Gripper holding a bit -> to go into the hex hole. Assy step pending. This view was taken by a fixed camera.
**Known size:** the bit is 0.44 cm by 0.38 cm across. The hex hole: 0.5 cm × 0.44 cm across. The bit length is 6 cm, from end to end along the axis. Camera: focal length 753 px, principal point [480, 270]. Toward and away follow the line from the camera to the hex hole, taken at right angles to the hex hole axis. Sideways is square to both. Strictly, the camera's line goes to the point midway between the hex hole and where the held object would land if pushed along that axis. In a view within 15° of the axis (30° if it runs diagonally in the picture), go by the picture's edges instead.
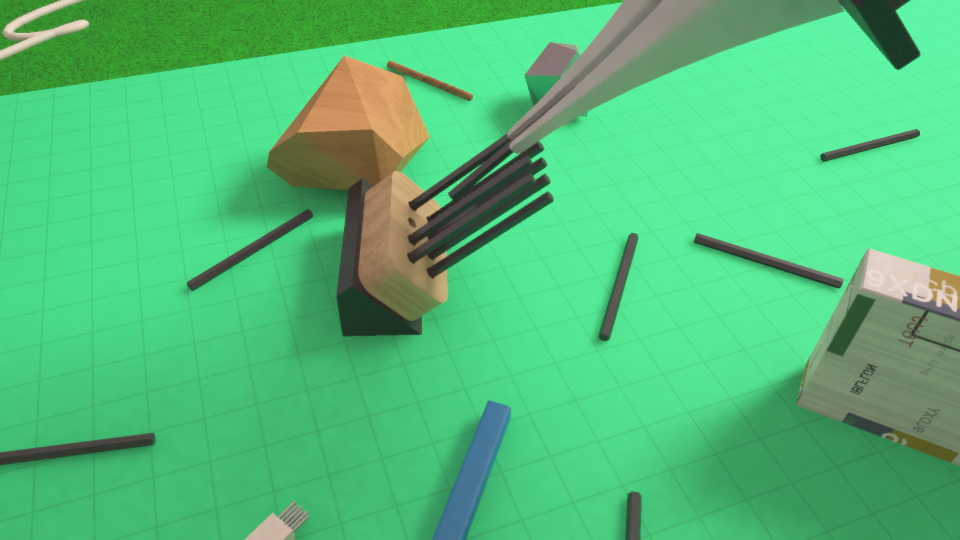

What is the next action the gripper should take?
Tilt the bit's back end 5° toward the bottom of the picture, pivoting on its leading end. Twist it 2° clockwise, as seen from its back end. Shift the bit 1 mm further from the camera. Then push it straight in.
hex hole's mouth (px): [412, 222]
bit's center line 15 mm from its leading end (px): [480, 172]
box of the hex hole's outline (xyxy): [407, 217, 416, 228]
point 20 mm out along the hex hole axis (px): [452, 195]
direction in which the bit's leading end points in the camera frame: [-0.71, 0.53, 0.46]
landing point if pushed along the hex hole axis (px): [411, 223]
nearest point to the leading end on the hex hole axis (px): [451, 195]
